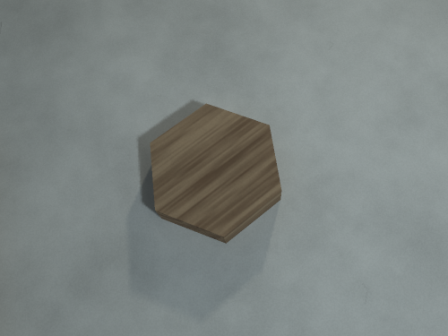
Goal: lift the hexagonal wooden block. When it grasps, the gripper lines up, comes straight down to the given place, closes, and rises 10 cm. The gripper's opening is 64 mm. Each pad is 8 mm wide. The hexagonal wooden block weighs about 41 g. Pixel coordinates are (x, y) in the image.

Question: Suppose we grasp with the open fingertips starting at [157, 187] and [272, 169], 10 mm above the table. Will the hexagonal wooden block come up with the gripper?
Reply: No.
